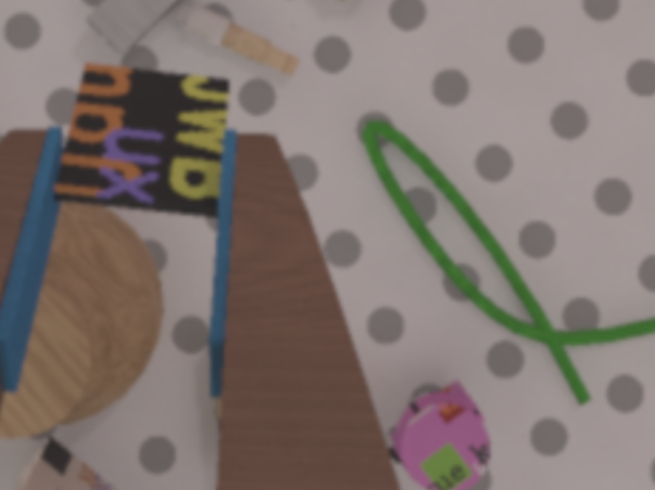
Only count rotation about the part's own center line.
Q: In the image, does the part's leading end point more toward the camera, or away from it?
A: away
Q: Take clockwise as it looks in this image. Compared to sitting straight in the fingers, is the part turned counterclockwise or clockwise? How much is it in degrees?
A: clockwise, 7°
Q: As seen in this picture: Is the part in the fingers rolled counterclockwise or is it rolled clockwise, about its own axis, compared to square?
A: clockwise
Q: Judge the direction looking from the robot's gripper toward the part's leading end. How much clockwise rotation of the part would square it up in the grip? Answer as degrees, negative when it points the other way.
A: -7
